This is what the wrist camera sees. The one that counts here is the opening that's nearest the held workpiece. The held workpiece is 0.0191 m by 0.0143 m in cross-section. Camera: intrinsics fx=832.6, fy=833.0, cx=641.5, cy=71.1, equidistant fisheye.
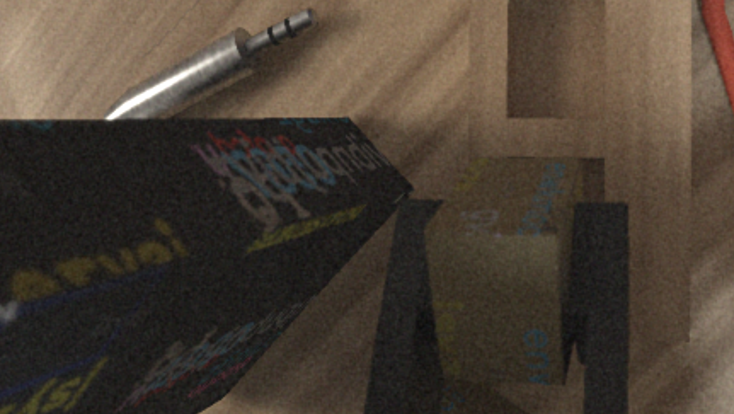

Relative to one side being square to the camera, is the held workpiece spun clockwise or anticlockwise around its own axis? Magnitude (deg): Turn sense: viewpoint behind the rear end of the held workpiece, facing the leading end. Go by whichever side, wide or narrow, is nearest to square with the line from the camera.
Anticlockwise, 23°

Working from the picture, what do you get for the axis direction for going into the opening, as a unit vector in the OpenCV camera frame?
[0.04, 0.05, 1.00]

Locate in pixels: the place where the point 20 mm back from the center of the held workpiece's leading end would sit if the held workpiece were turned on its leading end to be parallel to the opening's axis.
(500, 248)

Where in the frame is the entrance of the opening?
(555, 222)

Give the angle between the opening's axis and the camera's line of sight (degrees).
11°

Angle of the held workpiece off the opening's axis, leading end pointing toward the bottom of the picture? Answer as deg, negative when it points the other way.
-16

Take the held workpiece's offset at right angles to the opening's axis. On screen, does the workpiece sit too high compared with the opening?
Yes

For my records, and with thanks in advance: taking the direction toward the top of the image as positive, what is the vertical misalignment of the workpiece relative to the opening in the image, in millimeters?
+2 mm

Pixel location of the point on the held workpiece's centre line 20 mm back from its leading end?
(502, 295)

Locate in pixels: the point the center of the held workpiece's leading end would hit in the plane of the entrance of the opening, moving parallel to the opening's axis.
(547, 211)

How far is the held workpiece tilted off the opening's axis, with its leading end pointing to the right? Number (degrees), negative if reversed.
0

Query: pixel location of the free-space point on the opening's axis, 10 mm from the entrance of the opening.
(544, 231)

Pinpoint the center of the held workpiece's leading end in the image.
(531, 224)
